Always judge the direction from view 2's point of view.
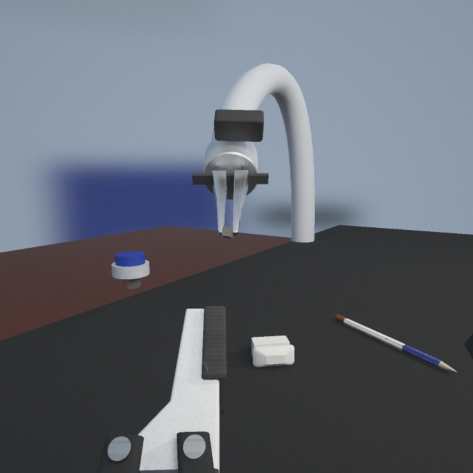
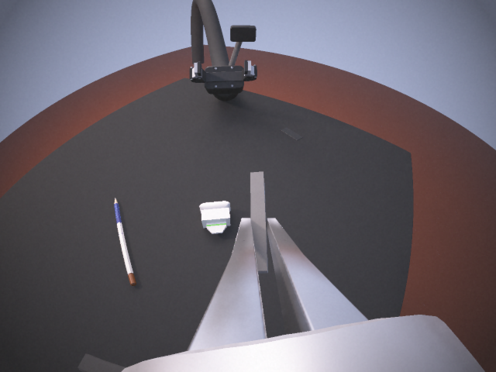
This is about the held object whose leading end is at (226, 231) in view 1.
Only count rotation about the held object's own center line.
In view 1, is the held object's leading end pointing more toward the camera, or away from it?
Toward
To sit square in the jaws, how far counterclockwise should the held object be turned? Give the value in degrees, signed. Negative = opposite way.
-10
